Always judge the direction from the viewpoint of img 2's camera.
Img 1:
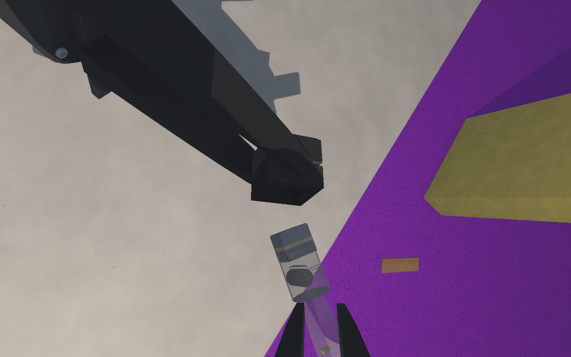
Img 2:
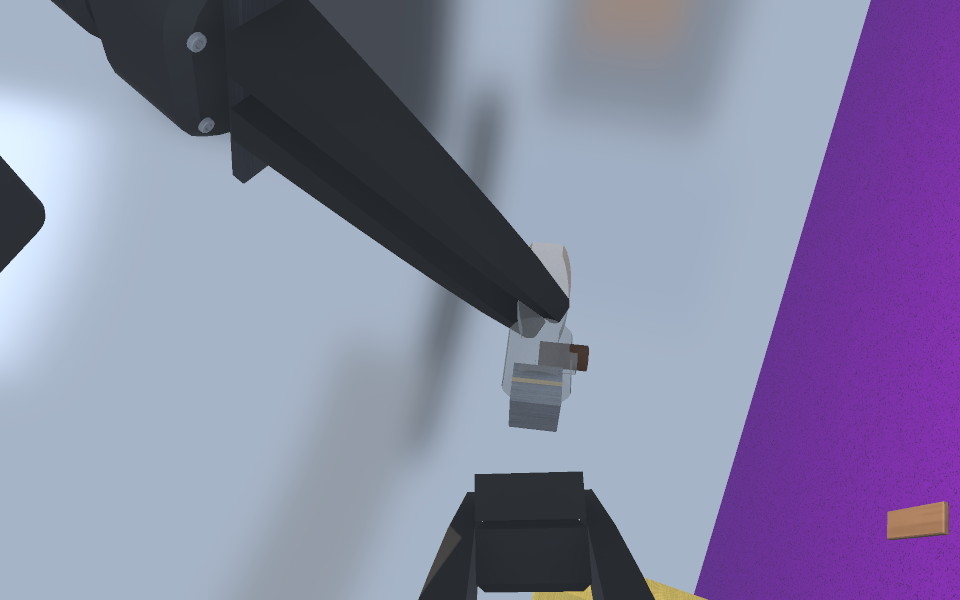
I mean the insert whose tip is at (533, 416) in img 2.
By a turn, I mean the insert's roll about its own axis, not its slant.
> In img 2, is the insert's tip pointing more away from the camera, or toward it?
toward

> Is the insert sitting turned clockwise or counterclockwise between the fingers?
counterclockwise
